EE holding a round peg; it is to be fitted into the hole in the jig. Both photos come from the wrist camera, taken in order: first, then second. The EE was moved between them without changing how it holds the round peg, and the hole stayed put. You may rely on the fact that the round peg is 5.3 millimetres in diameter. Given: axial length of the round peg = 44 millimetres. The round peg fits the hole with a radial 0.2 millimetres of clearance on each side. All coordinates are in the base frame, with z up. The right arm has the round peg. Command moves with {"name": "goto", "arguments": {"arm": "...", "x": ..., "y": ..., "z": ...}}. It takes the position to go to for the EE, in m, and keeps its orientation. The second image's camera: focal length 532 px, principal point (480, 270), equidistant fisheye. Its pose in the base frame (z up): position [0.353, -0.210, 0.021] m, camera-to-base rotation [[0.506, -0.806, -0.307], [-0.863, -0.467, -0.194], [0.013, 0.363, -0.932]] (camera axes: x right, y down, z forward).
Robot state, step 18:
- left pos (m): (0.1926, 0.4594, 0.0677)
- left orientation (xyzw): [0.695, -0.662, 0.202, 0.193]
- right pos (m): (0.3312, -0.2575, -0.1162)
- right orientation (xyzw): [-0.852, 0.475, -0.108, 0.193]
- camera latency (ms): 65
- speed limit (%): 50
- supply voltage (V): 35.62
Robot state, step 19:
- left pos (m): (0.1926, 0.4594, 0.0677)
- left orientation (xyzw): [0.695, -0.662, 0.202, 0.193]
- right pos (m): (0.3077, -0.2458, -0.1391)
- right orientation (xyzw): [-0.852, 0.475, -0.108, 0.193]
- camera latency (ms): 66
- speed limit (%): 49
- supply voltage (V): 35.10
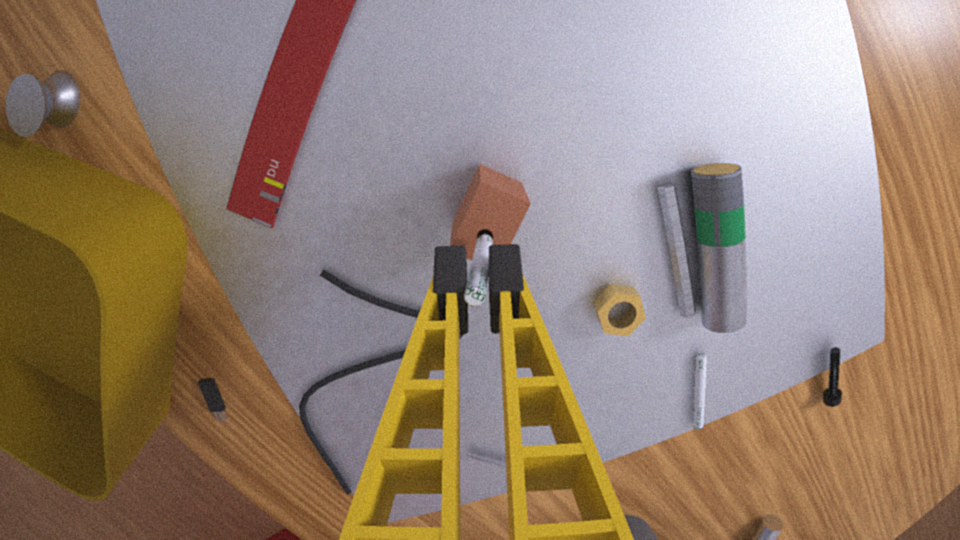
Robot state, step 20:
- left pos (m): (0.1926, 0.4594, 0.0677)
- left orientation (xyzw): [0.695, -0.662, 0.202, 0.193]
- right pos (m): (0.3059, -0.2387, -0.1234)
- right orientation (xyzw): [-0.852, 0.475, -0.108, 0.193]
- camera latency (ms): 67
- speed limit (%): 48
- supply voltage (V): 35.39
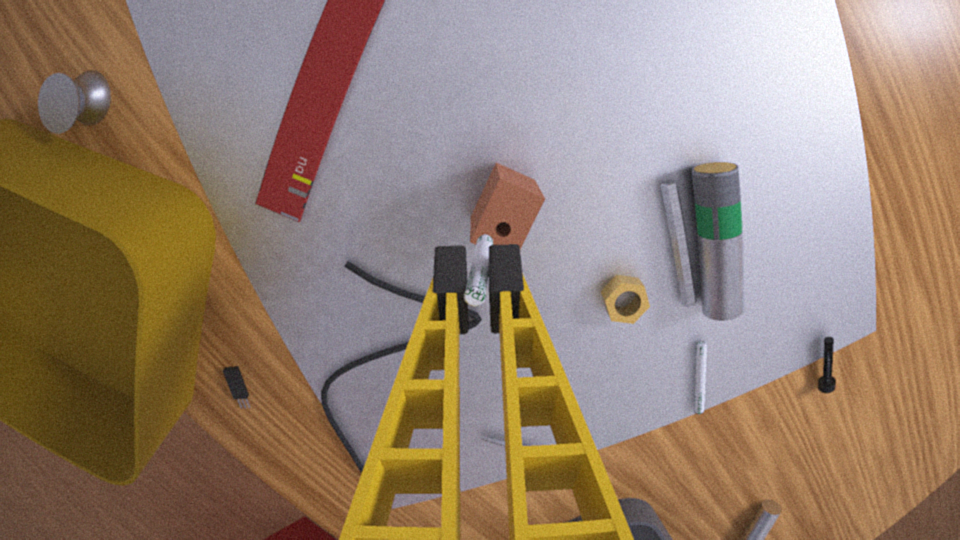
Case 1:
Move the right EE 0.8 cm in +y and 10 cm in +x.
{"name": "goto", "arguments": {"arm": "right", "x": 0.4059, "y": -0.2307, "z": -0.1234}}
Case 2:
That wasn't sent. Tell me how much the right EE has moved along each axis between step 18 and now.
(-0.0253, 0.0188, -0.0072)
